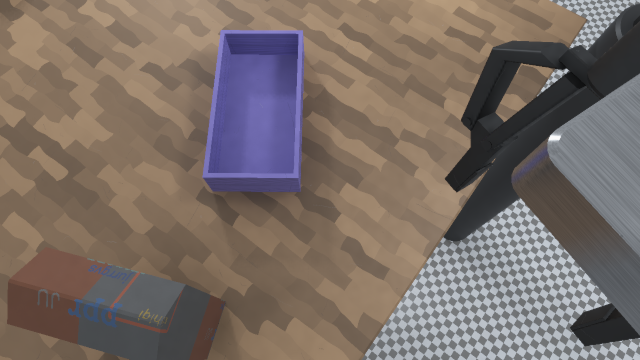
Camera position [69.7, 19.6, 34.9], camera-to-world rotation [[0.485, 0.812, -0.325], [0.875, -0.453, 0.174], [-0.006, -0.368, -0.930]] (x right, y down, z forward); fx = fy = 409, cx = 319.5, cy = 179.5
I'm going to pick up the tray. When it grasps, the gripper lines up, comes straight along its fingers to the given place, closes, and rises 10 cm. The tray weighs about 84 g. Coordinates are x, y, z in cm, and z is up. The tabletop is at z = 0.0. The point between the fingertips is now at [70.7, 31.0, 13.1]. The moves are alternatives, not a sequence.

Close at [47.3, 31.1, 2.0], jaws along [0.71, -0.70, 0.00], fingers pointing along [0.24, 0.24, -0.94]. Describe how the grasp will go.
A finger hits the tray on the way in.

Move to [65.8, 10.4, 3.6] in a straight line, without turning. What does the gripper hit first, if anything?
The carton

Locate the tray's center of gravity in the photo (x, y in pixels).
[260, 111]

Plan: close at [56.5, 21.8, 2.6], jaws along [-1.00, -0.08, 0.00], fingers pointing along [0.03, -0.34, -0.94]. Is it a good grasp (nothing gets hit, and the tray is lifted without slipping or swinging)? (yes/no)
yes
